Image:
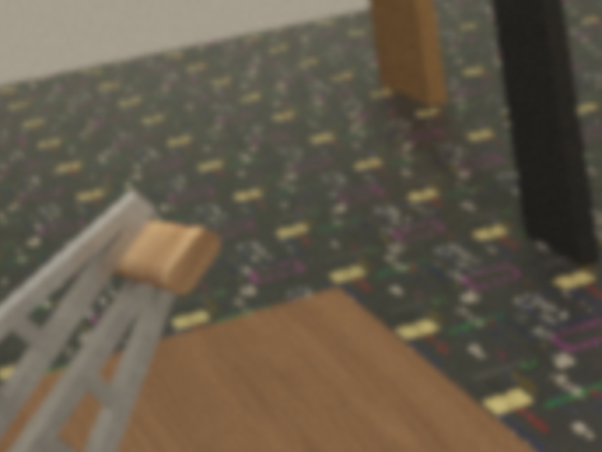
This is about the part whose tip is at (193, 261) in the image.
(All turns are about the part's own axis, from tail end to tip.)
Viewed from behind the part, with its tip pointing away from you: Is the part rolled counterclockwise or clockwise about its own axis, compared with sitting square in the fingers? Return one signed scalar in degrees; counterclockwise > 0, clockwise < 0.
3
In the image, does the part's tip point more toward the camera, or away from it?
toward
